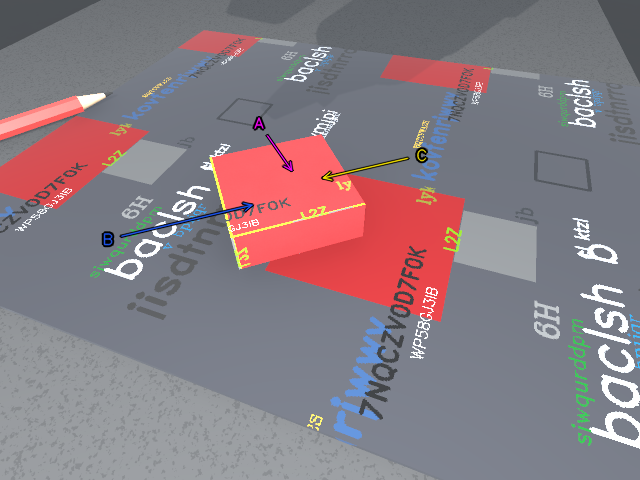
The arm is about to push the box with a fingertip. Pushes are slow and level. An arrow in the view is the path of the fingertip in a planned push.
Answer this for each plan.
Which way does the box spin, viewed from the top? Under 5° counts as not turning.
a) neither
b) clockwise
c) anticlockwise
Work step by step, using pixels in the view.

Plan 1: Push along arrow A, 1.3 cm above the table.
Center of mass: (284, 195)
Path: (267, 135) to (291, 170)
Looking along the push, its line passes 1.0 cm left of the center of mass.
Pushing on the left turns it clockwise.
Answer: b
